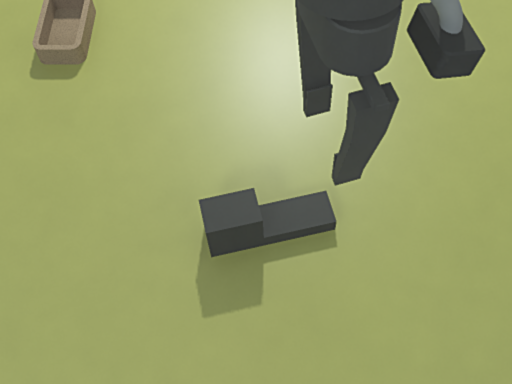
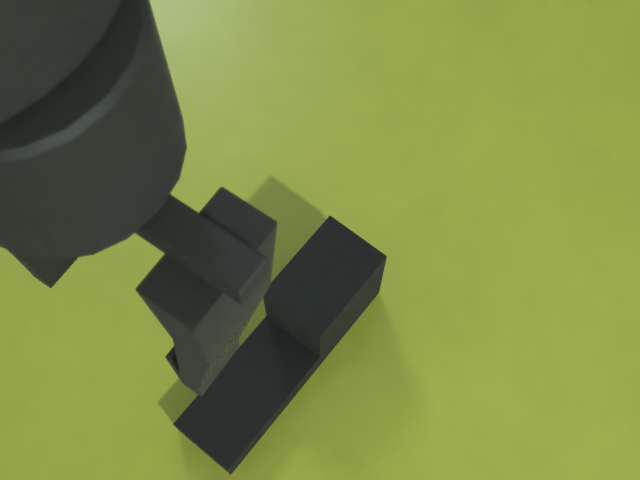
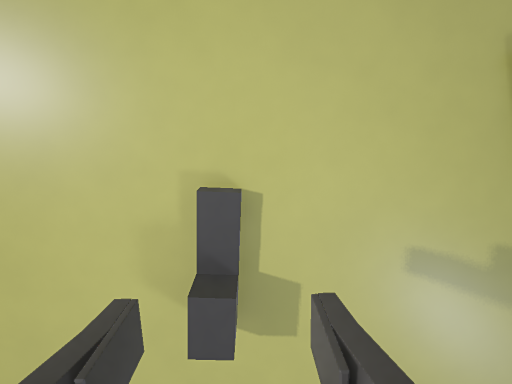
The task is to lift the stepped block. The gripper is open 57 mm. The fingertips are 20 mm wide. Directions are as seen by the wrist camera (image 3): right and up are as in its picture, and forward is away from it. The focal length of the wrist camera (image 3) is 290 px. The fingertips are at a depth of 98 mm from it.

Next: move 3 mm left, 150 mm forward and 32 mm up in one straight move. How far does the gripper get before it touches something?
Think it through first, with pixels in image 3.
Path of the gripper's tip: (226, 322) to (241, 206)
Height above the table: 156 mm to 3 mm
After 140 mm, a finger hits the stepped block at (203, 223).
Answer: About 140 mm

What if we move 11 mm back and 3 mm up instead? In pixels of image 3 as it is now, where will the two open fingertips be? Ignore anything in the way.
(127, 331) and (317, 325)

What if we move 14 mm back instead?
(122, 347) and (319, 341)

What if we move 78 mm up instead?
(141, 93) and (310, 89)

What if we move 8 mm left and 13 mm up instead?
(119, 287) and (288, 282)

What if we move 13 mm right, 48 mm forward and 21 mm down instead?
(205, 321) and (317, 318)

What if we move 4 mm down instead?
(141, 336) and (310, 331)

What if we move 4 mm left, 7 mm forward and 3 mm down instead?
(138, 325) and (296, 320)

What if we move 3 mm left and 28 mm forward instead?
(160, 295) and (291, 291)
